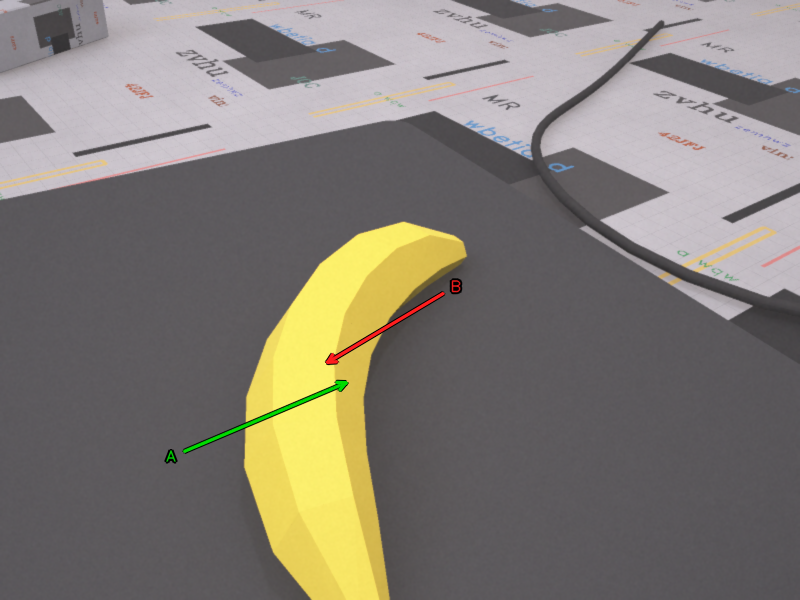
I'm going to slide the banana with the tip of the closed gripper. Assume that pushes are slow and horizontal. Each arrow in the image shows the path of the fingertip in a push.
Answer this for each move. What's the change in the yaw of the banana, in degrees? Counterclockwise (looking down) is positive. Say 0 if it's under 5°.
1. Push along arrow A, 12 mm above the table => 14
